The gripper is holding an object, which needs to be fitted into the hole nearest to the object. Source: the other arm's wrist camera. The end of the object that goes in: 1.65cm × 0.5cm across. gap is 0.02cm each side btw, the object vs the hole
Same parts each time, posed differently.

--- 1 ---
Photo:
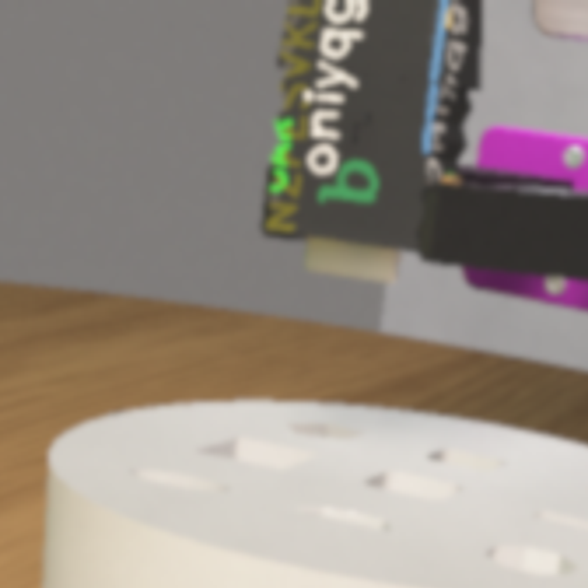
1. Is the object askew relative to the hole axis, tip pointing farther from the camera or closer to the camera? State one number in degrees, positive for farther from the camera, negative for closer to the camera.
0
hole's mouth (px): x=348, y=516
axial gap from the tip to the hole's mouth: 39.8 mm

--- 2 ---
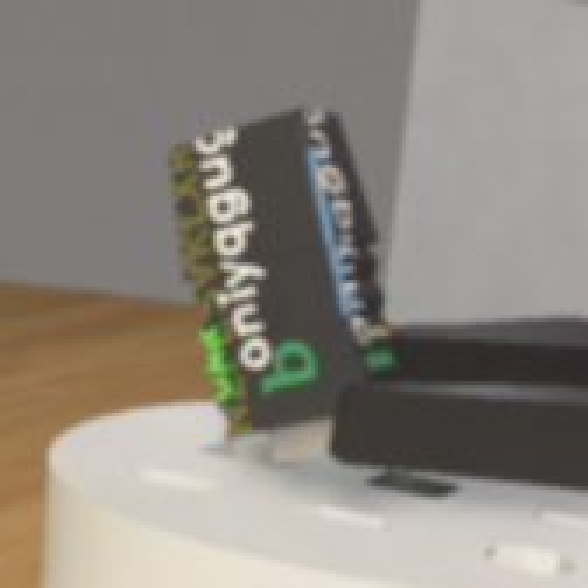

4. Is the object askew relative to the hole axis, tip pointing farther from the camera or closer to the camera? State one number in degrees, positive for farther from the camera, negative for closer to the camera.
-10
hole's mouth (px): x=348, y=516
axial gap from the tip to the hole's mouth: 10.3 mm
